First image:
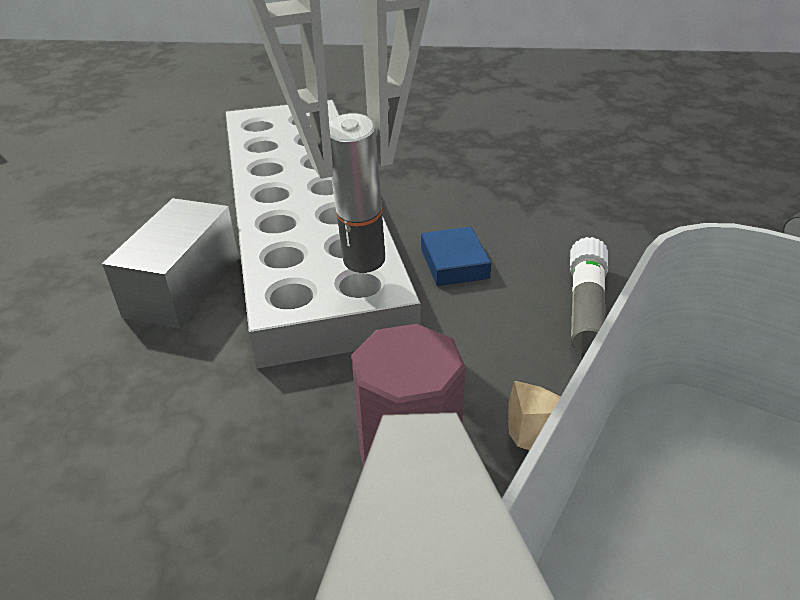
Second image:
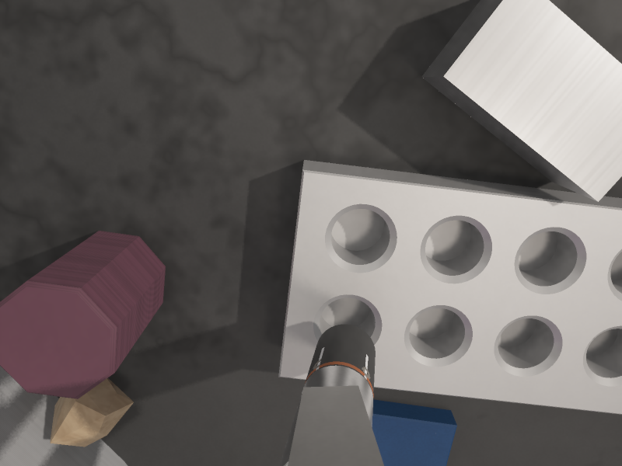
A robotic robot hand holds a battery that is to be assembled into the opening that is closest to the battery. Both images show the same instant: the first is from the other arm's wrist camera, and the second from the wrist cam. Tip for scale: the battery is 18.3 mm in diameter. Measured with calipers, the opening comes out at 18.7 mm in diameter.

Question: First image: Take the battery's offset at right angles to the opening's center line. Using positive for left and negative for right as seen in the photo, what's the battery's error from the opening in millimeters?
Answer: -2.6 mm
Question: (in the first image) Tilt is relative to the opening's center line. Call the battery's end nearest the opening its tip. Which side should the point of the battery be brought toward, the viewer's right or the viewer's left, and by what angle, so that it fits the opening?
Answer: The viewer's left, 2.0°
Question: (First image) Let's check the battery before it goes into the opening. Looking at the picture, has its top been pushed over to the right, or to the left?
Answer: Left
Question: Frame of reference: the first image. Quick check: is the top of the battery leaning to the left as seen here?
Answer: Yes.
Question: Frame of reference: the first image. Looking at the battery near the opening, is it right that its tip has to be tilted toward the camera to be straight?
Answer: Yes
